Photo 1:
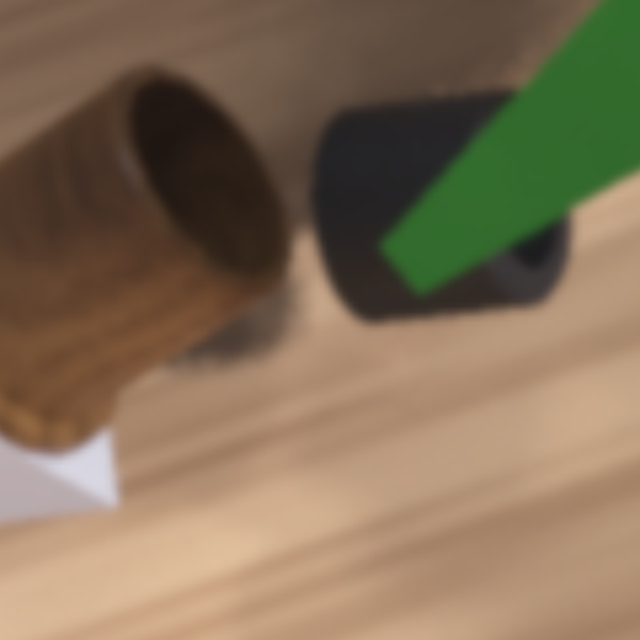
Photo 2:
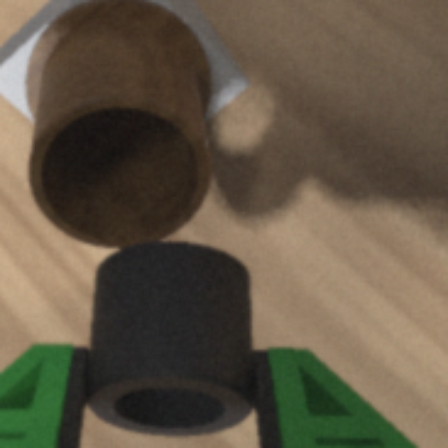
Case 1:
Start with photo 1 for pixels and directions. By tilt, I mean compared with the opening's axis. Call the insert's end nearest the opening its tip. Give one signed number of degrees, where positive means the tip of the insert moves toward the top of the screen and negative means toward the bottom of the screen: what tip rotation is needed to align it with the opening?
-23

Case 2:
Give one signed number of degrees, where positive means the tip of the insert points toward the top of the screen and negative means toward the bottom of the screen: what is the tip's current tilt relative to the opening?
23

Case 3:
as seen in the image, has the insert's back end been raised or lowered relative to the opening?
it's been lowered.

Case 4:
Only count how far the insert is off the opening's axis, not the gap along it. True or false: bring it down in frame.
False

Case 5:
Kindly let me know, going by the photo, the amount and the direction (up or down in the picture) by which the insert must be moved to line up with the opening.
Up, 9.1 mm

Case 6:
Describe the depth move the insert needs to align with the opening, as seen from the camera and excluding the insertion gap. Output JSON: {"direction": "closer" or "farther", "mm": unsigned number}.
{"direction": "closer", "mm": 5.9}

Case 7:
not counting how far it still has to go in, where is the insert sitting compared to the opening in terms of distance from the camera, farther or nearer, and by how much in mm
farther, 5.9 mm
